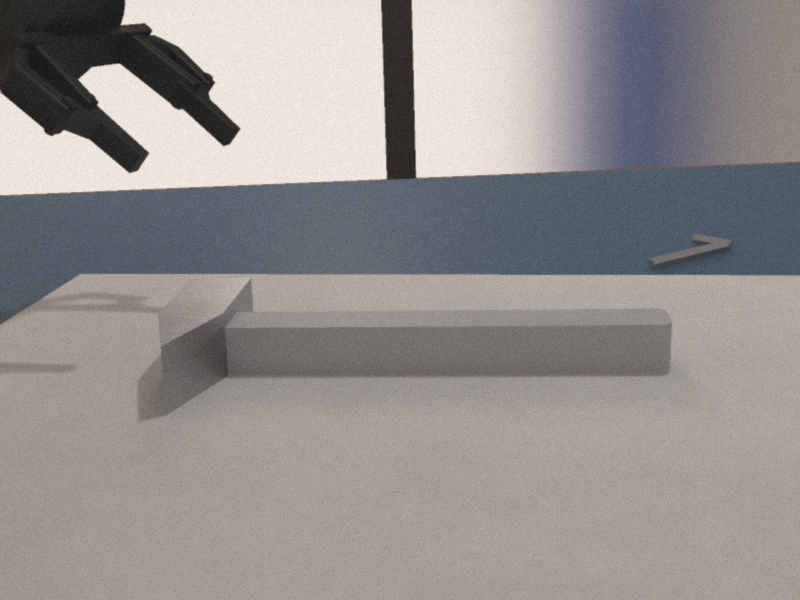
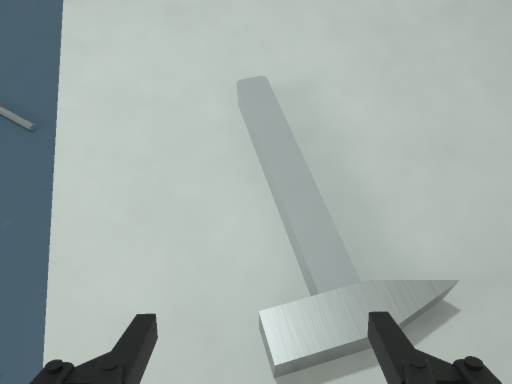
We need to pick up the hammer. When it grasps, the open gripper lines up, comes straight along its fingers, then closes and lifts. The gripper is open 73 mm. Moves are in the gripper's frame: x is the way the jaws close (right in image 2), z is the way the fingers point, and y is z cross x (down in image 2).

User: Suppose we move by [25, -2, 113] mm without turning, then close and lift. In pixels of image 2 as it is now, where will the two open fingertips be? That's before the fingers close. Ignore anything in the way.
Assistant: [241, 218] and [363, 217]

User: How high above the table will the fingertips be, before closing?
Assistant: 11 mm

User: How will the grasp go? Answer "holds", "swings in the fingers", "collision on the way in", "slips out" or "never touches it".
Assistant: swings in the fingers

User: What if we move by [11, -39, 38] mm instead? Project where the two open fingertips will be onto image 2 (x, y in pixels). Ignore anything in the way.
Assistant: [199, 190] and [377, 187]

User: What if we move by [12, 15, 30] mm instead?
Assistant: [203, 317] and [376, 316]

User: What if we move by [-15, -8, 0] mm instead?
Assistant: [112, 305] and [325, 303]

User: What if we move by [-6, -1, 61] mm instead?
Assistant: [173, 255] and [324, 254]
